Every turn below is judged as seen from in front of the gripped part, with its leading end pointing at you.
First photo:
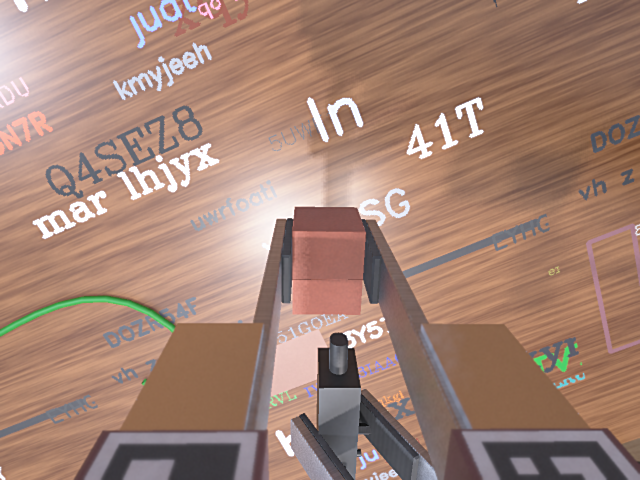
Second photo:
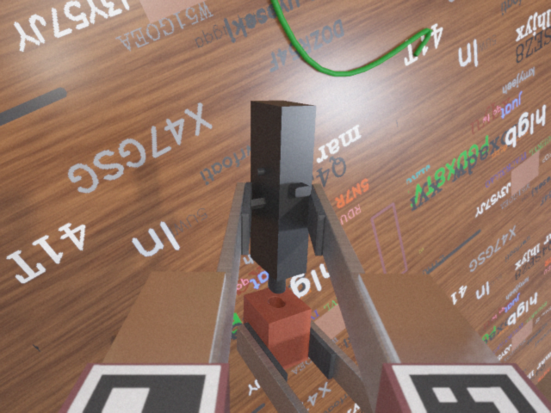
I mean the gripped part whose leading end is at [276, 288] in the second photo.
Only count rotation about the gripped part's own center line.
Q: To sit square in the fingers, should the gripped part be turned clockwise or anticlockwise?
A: anticlockwise
